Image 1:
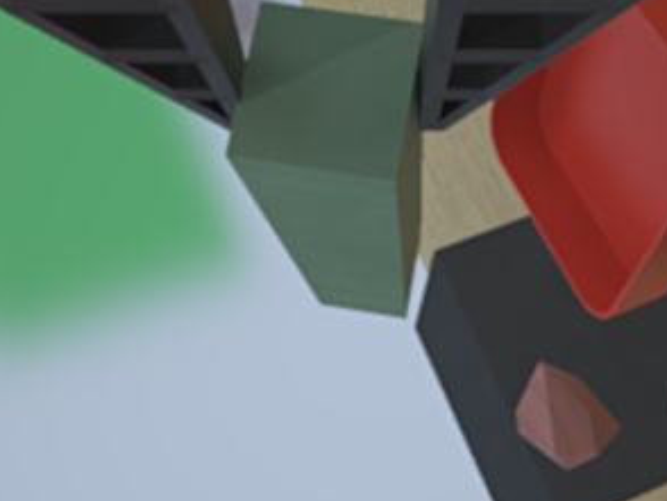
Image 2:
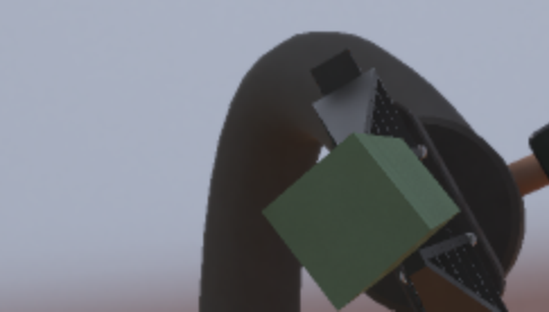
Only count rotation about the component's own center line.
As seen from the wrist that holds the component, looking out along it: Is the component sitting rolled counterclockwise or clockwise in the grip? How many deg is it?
10° clockwise
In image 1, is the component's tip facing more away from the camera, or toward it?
away
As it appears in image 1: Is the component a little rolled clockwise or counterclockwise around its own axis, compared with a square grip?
clockwise
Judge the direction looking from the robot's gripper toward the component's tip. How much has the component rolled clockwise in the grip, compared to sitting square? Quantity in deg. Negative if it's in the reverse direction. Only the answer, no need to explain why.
10
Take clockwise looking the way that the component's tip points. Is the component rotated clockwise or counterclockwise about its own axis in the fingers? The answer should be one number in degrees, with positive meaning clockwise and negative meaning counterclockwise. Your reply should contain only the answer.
10
